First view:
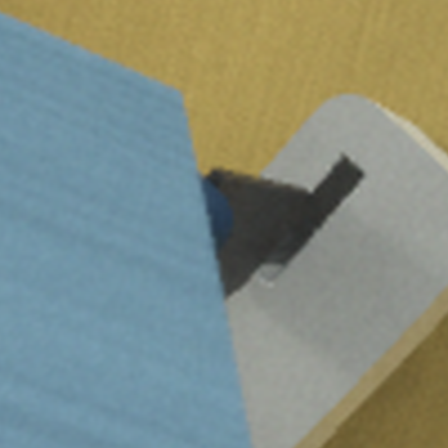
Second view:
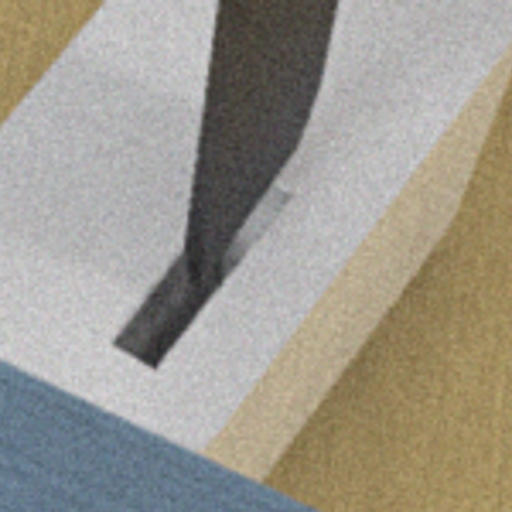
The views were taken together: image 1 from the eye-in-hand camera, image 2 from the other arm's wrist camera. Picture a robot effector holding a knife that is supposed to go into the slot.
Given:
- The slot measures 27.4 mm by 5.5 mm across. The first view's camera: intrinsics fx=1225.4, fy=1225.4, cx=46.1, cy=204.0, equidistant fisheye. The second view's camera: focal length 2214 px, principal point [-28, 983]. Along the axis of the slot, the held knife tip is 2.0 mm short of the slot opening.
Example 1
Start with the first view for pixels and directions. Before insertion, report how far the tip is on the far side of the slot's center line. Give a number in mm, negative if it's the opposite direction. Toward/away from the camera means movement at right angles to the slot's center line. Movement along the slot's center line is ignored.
4.7

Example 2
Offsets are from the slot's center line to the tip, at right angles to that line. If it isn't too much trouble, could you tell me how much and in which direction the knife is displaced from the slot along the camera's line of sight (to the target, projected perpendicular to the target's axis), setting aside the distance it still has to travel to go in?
4.7 mm away from the camera

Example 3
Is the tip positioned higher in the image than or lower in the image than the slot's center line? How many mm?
4.6 mm lower

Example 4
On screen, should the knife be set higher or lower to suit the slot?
higher

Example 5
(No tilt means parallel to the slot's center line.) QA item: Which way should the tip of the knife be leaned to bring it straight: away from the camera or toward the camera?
The tip should be leaned 3.0° toward the camera.

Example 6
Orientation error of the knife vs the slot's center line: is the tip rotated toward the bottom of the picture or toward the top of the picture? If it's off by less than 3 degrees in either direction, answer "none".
none
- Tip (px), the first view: [275, 244]
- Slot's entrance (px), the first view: [305, 220]
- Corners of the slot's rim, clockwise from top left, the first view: [343, 154], [365, 175], [266, 285], [246, 265]
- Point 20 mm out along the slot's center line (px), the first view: [272, 217]
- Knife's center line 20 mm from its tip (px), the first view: [246, 243]
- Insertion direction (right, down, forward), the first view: [0.47, 0.04, 0.88]
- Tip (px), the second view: [244, 214]
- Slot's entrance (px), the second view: [202, 265]
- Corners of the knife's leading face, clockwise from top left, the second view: [288, 142], [298, 147], [199, 288], [189, 283]
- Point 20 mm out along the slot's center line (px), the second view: [232, 138]
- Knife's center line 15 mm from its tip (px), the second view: [261, 118]
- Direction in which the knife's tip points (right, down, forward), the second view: [0.00, 0.31, 0.95]
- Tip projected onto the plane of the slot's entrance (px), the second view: [241, 226]
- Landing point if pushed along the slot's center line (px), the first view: [279, 244]

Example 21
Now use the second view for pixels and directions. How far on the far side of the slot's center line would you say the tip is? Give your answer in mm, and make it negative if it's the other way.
5.9
